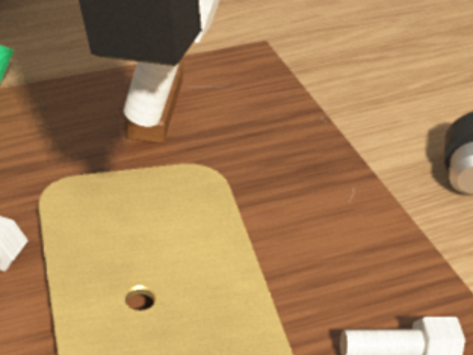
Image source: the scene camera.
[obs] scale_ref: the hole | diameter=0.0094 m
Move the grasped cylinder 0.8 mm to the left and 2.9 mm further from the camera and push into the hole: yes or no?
No. Tilt the grasped cylinder's rear end 15° to the left, pivoting on its tip. Then make that move, and slide it straight in.
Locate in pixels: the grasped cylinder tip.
[142, 113]
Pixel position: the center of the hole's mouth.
[140, 298]
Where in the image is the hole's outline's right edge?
[155, 298]
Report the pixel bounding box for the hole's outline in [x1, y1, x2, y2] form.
[125, 287, 155, 309]
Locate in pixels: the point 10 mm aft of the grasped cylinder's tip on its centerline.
[153, 77]
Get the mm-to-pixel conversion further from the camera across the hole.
2.4
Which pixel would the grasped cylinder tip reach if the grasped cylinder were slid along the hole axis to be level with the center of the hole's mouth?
[142, 305]
